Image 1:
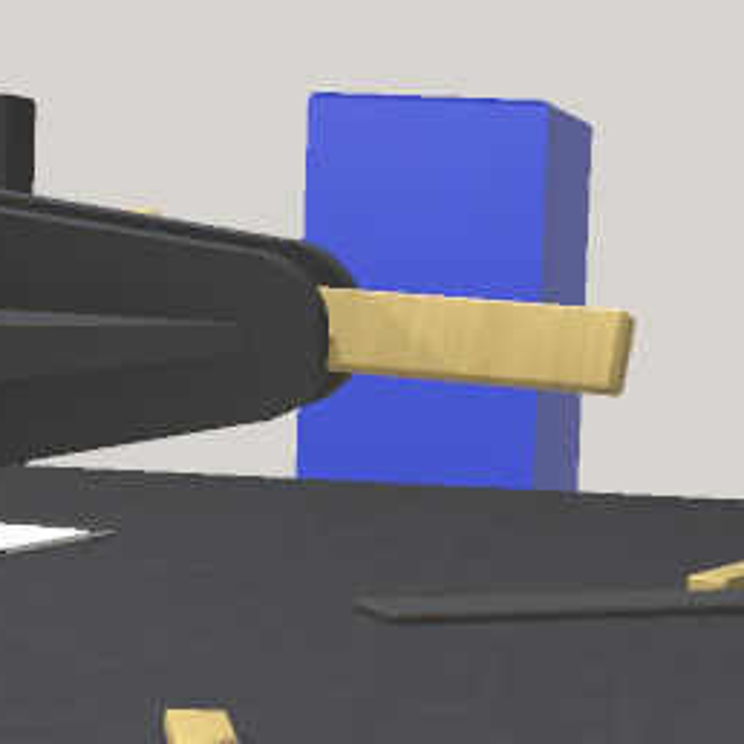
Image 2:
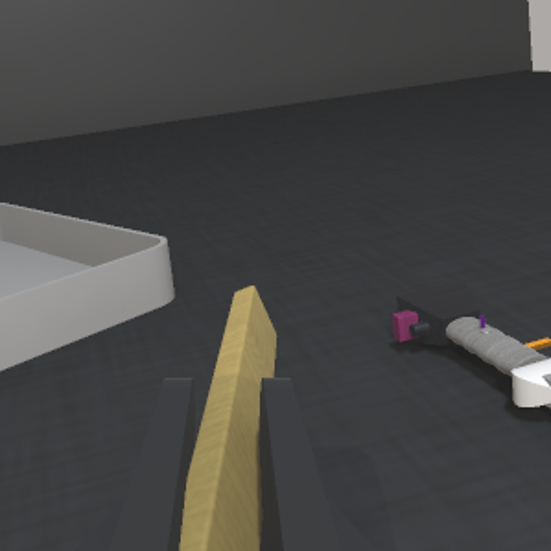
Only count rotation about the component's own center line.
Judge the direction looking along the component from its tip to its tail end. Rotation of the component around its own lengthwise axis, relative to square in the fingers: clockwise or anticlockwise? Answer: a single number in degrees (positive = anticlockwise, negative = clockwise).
-25

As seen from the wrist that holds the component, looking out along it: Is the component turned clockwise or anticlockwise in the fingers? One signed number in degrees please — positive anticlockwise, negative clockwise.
25

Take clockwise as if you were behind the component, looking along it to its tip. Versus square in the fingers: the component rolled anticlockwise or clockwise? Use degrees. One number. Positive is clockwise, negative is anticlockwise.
-25

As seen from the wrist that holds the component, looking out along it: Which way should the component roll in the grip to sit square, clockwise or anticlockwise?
clockwise
